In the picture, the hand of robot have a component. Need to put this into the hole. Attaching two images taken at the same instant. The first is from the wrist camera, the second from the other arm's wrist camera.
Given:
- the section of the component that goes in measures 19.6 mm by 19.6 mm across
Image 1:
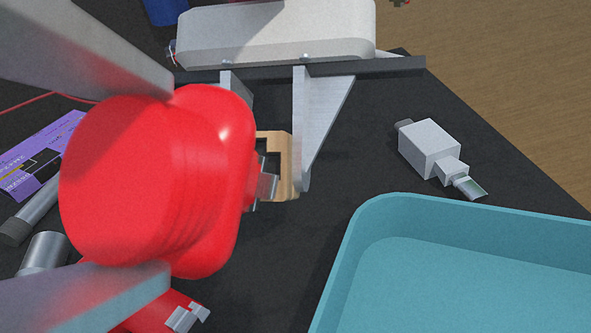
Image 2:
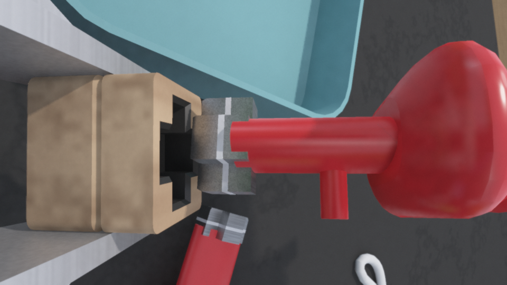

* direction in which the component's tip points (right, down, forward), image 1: [0.23, 0.03, 0.97]
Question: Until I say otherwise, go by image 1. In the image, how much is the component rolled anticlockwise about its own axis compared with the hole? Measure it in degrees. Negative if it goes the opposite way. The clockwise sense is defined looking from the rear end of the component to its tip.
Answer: -11
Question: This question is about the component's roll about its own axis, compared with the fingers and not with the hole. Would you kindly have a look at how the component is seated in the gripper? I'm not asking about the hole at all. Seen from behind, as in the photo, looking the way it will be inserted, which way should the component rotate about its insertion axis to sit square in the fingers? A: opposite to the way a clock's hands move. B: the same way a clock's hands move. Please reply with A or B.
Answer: A
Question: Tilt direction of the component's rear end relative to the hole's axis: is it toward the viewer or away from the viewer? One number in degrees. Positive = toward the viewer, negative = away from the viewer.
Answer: 0
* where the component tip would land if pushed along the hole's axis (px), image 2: (191, 147)
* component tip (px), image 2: (204, 147)
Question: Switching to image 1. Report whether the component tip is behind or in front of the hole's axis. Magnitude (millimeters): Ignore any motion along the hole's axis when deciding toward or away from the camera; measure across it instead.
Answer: 1.5 mm in front
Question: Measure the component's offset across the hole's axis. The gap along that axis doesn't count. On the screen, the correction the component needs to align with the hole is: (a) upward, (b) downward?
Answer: (a) upward
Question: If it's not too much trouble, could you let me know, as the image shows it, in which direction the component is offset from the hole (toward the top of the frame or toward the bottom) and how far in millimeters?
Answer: Toward the bottom of the frame, 5.8 mm
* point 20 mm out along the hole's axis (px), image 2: (281, 152)
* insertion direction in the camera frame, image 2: [-0.99, 0.00, 0.13]
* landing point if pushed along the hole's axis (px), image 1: (256, 181)
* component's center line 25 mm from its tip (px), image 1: (225, 181)
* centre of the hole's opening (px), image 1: (253, 166)
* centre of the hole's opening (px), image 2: (182, 152)
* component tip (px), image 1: (253, 181)
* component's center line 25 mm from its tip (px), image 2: (321, 147)
